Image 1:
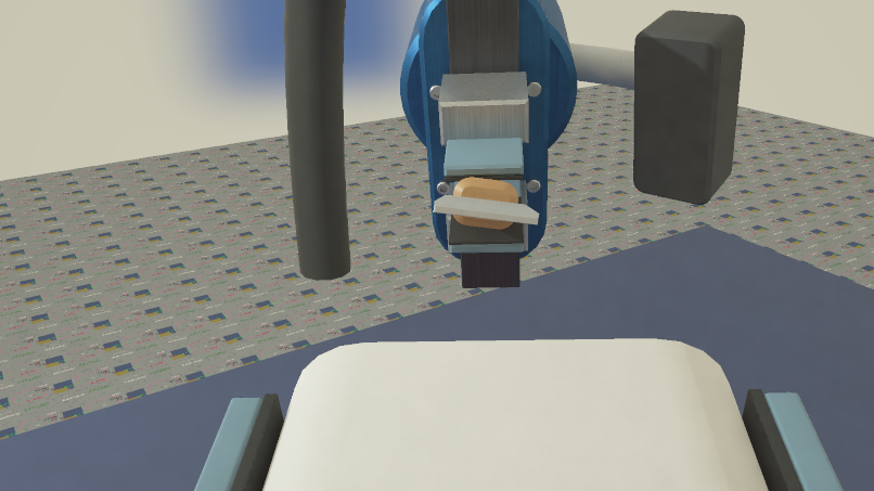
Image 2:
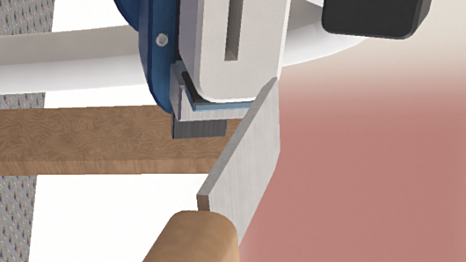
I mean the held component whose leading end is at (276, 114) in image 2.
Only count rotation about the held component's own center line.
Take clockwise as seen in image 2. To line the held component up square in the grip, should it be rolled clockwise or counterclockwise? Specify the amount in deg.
clockwise, 9°
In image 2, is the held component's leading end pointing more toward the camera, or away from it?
away
